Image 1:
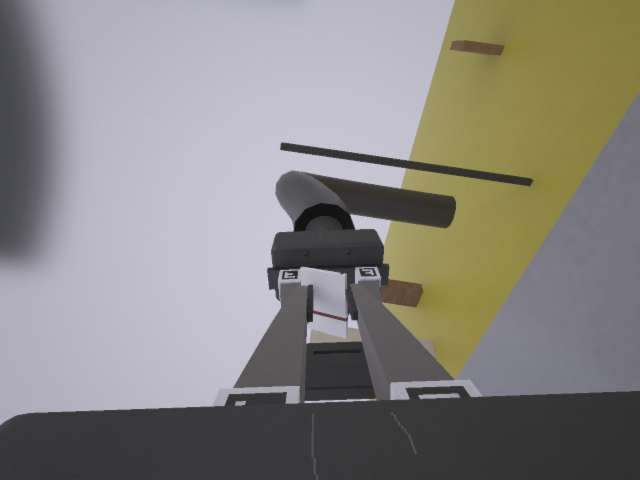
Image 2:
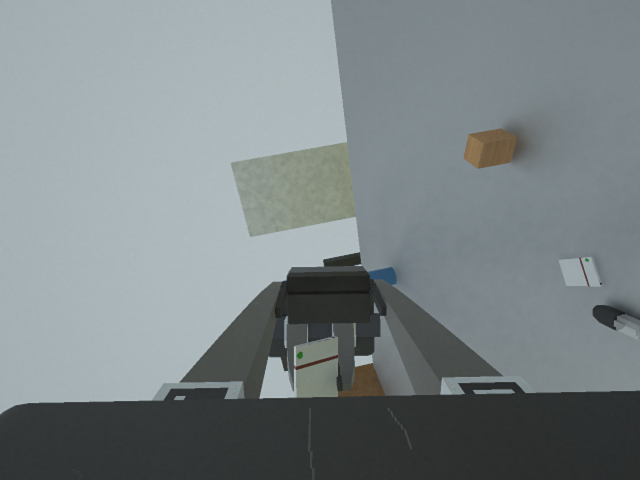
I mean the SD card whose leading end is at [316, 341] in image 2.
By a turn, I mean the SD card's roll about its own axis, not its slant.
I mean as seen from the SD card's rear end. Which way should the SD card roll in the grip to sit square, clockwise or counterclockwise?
Counterclockwise
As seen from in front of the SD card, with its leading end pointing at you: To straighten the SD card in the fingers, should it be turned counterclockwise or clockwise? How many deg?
Clockwise, 32°
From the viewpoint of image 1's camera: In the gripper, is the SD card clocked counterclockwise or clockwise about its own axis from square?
Clockwise
